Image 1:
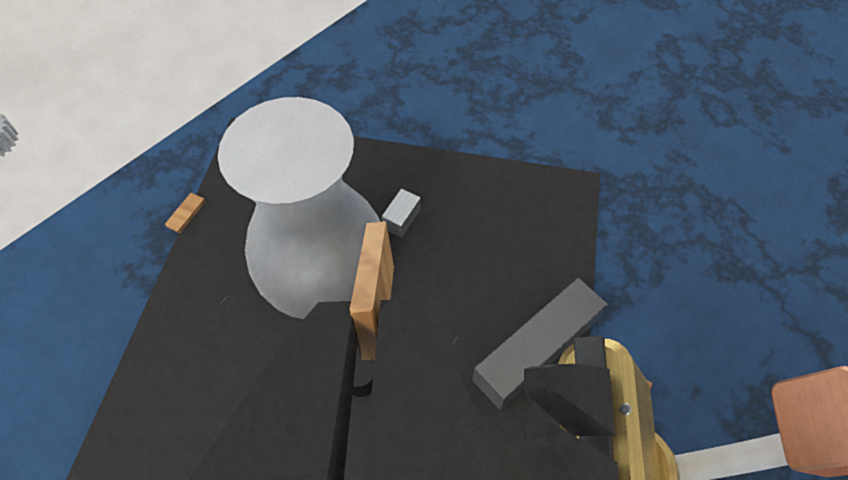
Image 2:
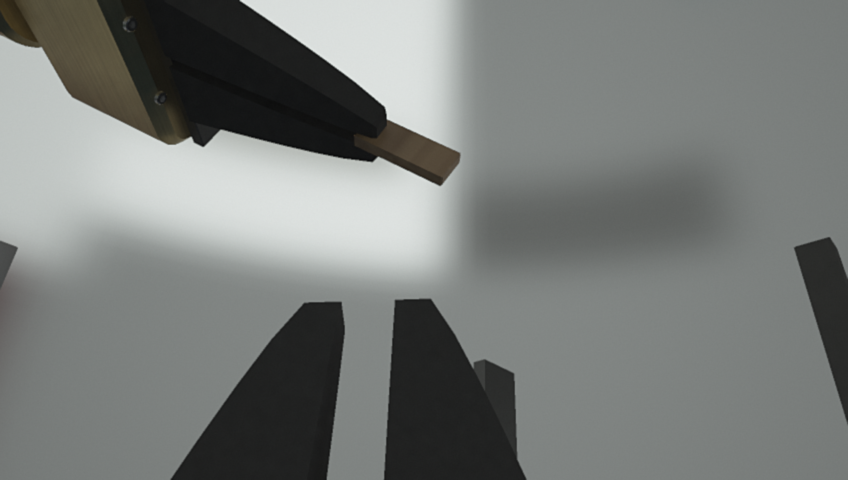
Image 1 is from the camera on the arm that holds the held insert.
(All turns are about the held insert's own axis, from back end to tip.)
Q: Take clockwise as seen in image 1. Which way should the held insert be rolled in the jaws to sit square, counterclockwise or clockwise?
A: Clockwise

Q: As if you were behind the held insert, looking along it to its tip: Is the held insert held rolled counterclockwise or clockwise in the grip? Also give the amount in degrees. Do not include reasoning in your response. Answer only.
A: 5 degrees counterclockwise

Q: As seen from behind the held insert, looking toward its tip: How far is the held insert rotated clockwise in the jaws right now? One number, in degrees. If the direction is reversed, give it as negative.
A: -5

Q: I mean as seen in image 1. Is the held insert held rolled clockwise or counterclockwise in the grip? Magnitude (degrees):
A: 5 degrees counterclockwise
